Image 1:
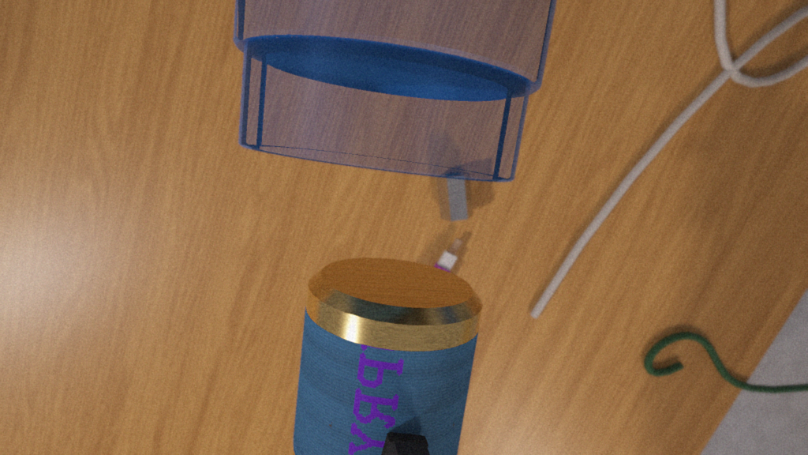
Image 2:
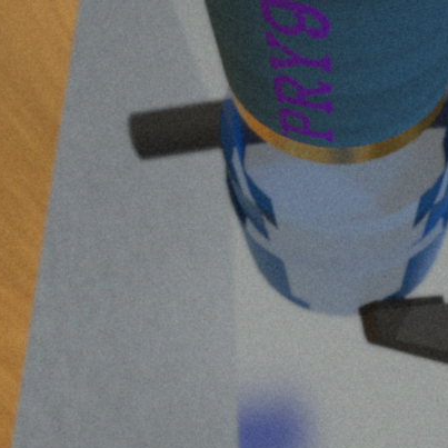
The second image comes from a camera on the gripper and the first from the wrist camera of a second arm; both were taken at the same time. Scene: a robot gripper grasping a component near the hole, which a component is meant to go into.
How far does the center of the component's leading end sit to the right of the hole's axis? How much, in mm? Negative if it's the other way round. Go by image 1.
+5.7
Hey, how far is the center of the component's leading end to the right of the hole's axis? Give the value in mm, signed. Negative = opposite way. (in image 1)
+5.7
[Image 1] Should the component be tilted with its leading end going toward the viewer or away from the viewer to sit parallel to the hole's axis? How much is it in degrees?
0 deg
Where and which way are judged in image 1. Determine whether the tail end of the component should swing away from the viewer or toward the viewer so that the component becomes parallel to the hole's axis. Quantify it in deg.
0 deg
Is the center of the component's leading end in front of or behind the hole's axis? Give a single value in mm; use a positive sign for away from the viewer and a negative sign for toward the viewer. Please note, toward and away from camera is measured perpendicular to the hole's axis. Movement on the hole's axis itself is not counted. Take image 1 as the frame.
+1.9
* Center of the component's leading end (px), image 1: [397, 278]
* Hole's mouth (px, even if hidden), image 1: [379, 161]
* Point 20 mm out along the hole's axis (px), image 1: [366, 274]
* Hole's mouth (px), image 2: [344, 120]
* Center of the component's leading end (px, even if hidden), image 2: [339, 73]
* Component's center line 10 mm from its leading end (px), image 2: [338, 22]
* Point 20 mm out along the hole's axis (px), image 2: [344, 41]
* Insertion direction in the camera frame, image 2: [0.00, 0.27, 0.96]
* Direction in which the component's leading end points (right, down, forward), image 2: [0.00, 0.27, 0.96]
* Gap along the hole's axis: 20.6 mm
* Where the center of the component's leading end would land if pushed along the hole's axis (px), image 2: [340, 150]
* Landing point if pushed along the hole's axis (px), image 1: [412, 165]
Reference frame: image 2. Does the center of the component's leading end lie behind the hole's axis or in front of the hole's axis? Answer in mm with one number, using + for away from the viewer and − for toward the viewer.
-6.0
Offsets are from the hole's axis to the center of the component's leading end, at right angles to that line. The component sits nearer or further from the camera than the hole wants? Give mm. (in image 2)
Nearer, 6.0 mm.
